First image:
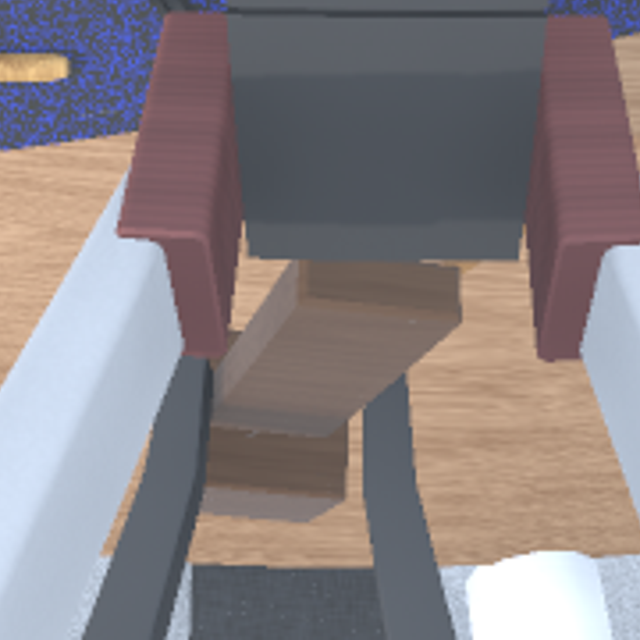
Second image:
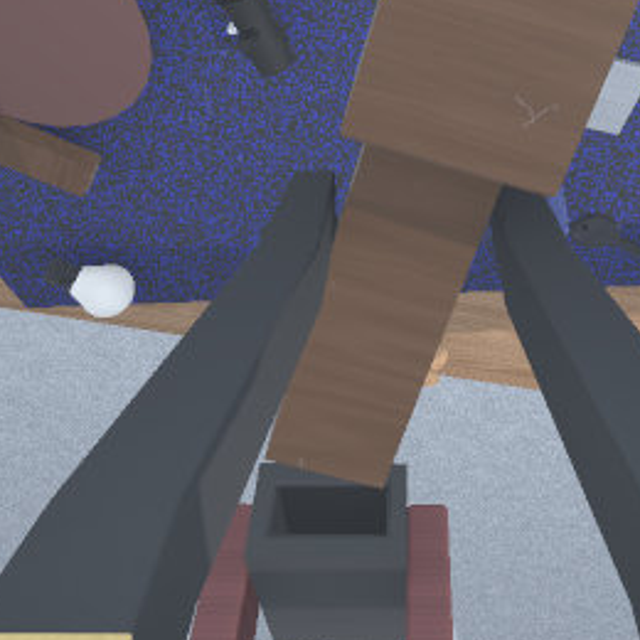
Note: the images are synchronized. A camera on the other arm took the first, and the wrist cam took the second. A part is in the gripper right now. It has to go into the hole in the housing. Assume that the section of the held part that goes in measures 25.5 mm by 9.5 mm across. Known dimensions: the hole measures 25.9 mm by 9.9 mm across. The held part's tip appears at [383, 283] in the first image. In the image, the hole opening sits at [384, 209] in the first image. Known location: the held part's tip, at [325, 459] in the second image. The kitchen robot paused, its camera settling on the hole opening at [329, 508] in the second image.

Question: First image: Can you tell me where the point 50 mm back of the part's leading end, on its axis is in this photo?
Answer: [302, 372]

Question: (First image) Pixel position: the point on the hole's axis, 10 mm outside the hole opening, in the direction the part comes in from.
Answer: [383, 256]

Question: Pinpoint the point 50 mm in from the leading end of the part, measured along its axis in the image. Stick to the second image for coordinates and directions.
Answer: [393, 266]

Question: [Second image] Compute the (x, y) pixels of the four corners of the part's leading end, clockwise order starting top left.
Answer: [276, 432], [377, 458], [375, 486], [269, 460]

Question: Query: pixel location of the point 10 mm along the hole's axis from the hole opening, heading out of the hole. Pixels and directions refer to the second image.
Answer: [327, 488]

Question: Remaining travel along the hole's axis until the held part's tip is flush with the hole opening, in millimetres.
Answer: 19 mm

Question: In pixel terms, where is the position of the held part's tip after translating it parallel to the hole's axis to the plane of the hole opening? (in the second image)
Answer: [330, 497]

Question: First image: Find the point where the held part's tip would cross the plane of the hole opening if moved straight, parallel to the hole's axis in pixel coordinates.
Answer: [384, 197]

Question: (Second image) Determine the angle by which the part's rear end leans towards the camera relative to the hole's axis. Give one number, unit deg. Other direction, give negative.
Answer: -14

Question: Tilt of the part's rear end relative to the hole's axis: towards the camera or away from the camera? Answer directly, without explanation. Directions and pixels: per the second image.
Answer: away

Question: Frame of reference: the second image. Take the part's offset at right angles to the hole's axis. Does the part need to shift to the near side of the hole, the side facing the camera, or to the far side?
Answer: near

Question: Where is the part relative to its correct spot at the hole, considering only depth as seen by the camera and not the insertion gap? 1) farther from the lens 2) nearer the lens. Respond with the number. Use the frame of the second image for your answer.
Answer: 1

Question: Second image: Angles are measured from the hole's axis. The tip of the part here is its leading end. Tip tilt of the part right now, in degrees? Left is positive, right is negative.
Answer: +21°

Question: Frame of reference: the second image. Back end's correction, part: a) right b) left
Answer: b

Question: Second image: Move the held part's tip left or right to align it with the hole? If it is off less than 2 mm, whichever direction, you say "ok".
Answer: ok

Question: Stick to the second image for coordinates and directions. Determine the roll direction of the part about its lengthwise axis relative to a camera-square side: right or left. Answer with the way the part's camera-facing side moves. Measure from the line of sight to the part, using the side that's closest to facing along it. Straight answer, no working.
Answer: right

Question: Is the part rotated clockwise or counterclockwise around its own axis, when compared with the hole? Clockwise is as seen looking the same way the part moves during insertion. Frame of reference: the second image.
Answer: clockwise

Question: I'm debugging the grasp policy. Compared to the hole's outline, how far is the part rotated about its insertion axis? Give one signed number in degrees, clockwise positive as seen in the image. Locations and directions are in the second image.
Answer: 3°
